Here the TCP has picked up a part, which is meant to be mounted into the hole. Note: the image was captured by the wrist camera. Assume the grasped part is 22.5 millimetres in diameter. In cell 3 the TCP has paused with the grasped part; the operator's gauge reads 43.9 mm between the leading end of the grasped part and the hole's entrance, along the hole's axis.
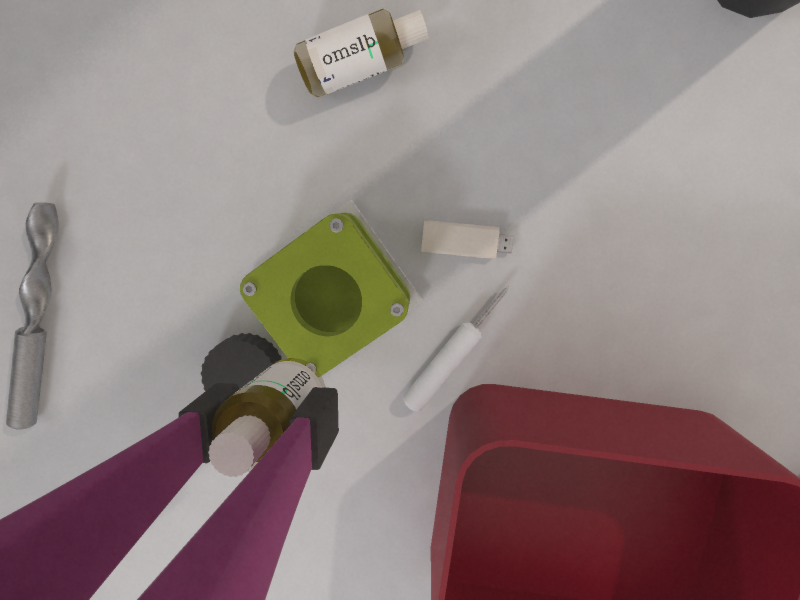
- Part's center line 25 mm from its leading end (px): [271, 413]
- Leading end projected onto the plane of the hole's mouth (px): [320, 352]
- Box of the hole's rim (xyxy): [290, 265, 362, 336]
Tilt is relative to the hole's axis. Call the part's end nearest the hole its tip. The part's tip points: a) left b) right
b
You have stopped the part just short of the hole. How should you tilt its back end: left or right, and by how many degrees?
Right, 2°
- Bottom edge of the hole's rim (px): [327, 336]
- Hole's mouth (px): [326, 301]
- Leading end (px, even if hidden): [294, 388]
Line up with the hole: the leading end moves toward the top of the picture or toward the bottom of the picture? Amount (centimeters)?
2.24 cm up
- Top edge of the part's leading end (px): [294, 362]
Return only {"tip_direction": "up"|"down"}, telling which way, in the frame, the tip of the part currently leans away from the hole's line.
{"tip_direction": "down"}
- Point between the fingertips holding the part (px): [276, 408]
